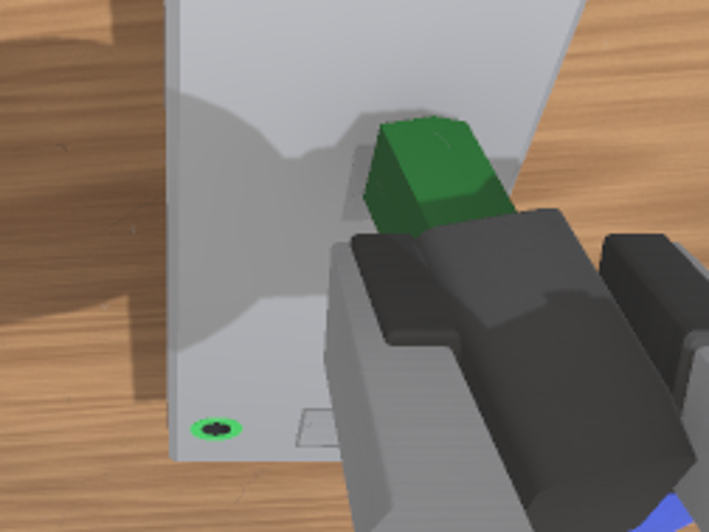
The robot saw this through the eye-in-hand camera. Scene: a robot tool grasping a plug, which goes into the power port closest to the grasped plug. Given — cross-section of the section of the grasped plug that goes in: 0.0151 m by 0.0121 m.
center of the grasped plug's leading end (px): (414, 154)
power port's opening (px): (399, 183)
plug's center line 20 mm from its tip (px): (478, 283)
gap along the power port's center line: 3 mm
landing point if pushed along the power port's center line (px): (410, 139)
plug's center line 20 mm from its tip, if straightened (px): (446, 287)

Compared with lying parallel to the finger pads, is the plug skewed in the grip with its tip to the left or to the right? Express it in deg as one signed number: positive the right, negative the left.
-11

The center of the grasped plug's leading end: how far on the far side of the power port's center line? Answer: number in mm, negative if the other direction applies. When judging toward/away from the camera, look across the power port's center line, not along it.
-9

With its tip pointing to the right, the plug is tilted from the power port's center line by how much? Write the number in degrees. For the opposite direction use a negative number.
-11

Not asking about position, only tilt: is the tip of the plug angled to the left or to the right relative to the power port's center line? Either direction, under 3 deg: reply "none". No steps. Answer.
left

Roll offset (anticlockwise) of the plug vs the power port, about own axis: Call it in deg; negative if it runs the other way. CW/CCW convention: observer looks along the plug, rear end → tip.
-1
